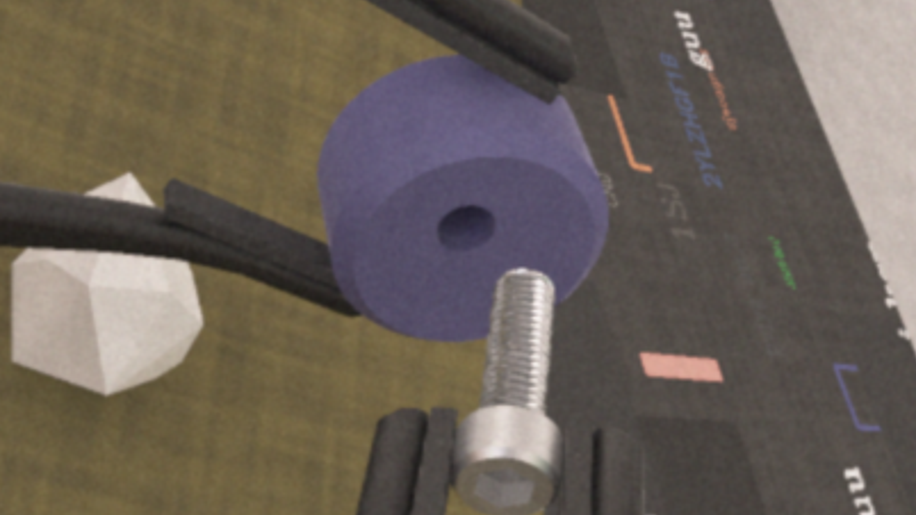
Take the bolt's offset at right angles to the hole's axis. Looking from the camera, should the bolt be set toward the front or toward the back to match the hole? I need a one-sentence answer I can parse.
It should be set toward the back.
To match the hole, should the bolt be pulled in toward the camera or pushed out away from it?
Pushed out
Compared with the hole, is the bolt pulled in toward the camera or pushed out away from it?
Pulled in
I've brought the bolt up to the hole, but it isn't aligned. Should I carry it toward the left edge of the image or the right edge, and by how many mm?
The left edge, 3.9 mm
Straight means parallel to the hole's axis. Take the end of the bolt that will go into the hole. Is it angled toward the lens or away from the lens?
Away from the lens
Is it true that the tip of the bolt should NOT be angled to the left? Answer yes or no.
no
